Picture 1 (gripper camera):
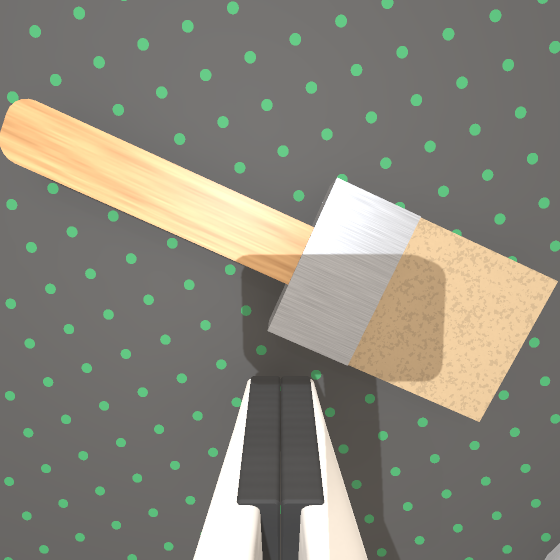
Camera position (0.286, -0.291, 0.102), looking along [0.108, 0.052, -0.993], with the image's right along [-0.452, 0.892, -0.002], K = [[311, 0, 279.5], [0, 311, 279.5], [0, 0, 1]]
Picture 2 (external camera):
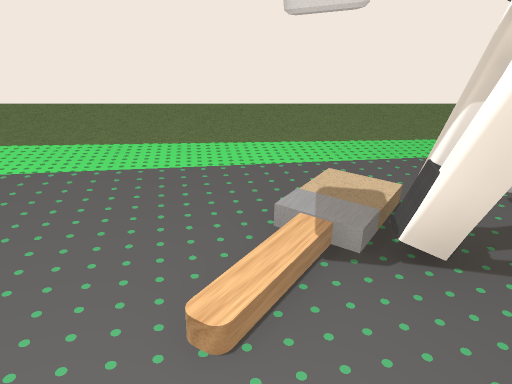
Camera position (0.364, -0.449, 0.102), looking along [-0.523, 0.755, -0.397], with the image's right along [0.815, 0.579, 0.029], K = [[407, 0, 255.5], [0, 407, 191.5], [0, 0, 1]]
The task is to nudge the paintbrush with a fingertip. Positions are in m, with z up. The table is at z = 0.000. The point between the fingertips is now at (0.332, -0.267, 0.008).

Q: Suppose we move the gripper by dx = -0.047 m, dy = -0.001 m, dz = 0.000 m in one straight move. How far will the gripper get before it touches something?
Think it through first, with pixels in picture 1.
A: Path of the gripper's tip: (280, 406) to (349, 273)
Height above the table: 0.008 m to 0.008 m
After 0.009 m, a finger hits the paintbrush at (323, 354).
Answer: About 0.009 m
